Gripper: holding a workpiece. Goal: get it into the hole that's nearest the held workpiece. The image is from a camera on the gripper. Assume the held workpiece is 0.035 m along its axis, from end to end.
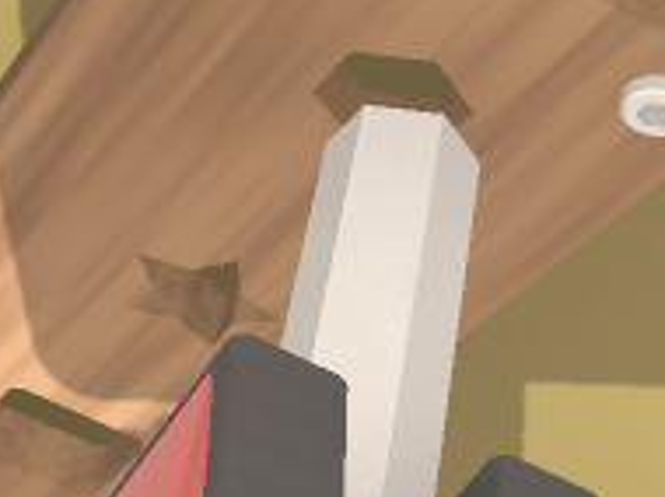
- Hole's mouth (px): (392, 106)
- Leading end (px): (402, 153)
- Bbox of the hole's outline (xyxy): [318, 56, 466, 154]
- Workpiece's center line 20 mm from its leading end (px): (357, 406)
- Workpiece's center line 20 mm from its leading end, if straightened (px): (355, 407)
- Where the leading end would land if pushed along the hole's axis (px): (410, 114)
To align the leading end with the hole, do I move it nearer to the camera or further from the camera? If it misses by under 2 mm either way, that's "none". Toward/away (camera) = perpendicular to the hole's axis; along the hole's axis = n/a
none
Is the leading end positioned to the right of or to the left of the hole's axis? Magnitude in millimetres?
Right, 1 mm
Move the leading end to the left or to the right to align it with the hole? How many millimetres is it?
Left, 1 mm
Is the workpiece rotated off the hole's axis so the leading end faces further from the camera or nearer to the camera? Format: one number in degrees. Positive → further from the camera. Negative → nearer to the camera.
0
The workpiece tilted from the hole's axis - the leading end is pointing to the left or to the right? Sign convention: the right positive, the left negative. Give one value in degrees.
0
